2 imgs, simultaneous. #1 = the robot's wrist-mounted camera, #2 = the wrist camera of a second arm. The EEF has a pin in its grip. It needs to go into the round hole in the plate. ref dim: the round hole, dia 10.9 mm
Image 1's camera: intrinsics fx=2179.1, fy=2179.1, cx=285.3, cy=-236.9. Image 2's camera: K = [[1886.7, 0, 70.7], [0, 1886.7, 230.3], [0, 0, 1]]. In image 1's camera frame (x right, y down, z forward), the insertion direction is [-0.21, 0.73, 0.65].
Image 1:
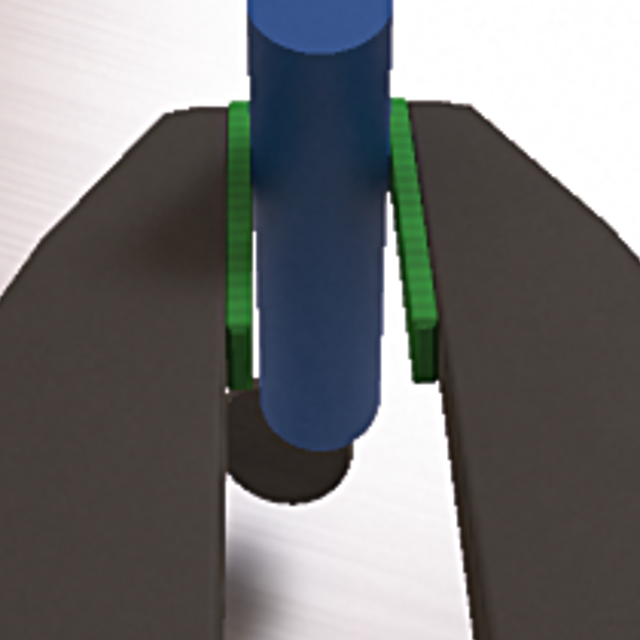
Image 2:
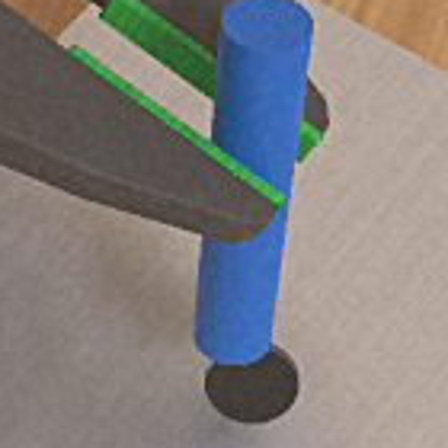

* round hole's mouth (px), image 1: x=283, y=438
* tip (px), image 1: x=320, y=395
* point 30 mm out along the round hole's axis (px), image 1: x=379, y=199
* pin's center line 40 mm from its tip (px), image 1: x=319, y=40
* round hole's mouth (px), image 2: x=251, y=381
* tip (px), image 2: x=231, y=335
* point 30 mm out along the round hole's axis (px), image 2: x=257, y=242
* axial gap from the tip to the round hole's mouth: 0.99 cm
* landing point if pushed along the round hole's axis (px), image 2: x=231, y=377
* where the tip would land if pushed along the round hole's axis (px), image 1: x=291, y=466
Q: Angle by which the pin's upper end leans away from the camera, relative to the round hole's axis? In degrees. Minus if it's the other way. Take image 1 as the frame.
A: -6
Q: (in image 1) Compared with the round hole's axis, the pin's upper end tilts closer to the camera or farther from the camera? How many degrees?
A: closer, 6 degrees
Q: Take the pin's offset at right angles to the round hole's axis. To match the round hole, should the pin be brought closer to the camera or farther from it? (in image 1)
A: Farther
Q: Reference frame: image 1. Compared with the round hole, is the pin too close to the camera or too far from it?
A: Too close
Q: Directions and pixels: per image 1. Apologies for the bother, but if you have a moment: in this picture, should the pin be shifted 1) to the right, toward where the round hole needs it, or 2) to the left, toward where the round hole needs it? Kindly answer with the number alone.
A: 2
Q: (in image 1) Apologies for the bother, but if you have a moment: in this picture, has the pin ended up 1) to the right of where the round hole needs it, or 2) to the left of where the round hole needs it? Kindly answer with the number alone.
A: 1
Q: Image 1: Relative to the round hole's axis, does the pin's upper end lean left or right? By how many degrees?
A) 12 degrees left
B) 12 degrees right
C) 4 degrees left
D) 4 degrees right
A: A
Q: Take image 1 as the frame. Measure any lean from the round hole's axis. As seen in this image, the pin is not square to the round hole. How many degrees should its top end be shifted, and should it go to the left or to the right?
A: 12 degrees, to the right
